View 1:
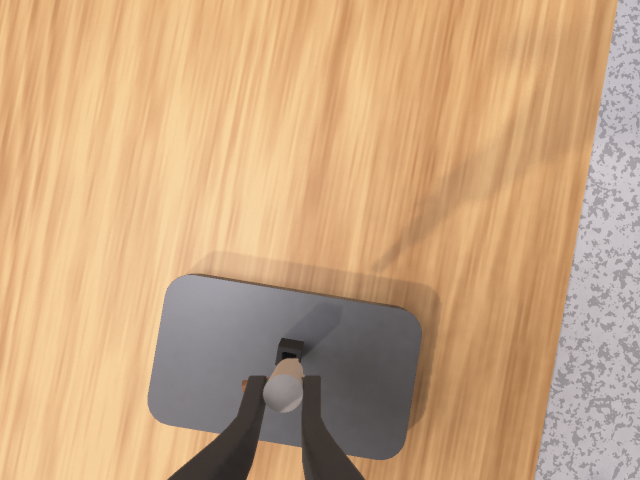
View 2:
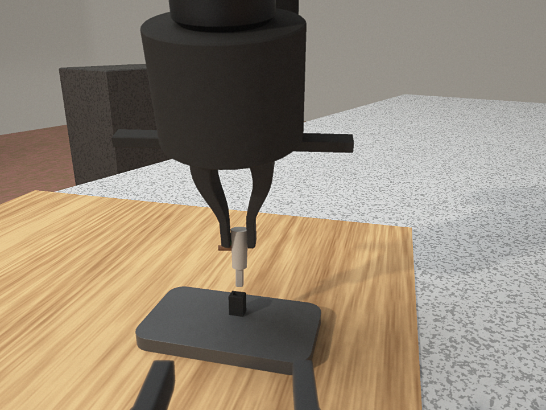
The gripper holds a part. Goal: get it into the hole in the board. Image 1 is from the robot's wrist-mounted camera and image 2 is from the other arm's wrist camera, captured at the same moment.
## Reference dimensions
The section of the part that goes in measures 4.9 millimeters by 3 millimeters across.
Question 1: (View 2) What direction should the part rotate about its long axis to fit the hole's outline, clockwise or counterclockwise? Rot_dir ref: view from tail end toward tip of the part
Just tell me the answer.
Clockwise

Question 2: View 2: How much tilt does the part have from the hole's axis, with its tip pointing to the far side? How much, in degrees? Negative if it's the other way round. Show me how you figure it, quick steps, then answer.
If it were straight, the part would be seen about 60° from end-on
It's seen about 64° from end-on
Its tail end leans 64 - 60 = 4° to the far side, so its tip points to the near side
Final answer: -4

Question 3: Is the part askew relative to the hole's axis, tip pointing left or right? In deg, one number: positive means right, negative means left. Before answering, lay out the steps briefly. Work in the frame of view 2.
Tip at (239, 285)
30 mm back along its center line: (239, 238)
If it were straight, that would be at (238, 239)
The difference has a component of 1.2 px right
At about 1.75 px/mm, that's 1.2 / 1.75 = 0.7 mm
Its tail end leans asin(0.7 / 30) = 1° that way, so its tip points left
Final answer: -1

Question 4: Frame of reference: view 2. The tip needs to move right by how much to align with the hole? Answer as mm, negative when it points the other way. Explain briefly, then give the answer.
Tip at (239, 285), hole at (237, 294)
Gap along the axis ≈ 5.8 mm
Pushed straight in, it lands at (239, 294)
Its miss has a component of 2.3 px right
Scale that way ≈ 1.68 px/mm
Offset = 2.3 / 1.68 = 1.4 mm
Final answer: -1.4

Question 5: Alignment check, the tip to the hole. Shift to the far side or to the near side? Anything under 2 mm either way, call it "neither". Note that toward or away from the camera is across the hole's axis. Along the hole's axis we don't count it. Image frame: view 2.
neither
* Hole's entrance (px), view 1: (288, 357)
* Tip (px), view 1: (291, 363)
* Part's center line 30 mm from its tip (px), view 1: (284, 387)
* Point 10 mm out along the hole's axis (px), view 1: (286, 365)
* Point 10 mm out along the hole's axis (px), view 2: (236, 279)
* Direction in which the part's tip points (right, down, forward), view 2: [-0.02, 0.96, 0.27]
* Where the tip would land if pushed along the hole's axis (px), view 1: (292, 358)
